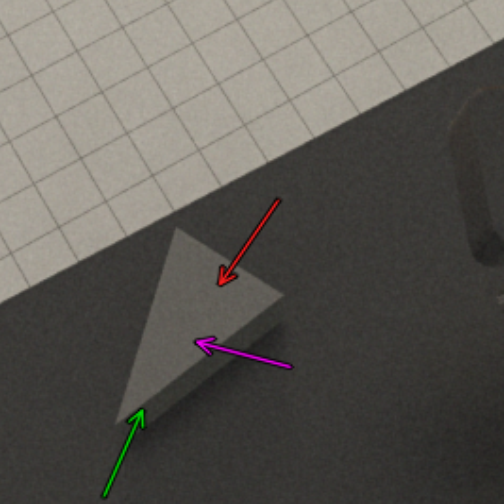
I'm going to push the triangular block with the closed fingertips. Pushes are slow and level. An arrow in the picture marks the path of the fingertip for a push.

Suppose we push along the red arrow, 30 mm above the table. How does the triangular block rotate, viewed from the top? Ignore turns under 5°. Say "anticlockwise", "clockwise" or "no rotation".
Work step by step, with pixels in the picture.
The push goes from [278, 200] to [220, 283].
In the picture, it goes mostly down.
The center of mass is at [194, 326]. Projected to the push's height, it's at [193, 318].
The push's line passes through the center of mass.
Pushing down, through the center of mass, slides it with almost no turn.
Answer: no rotation
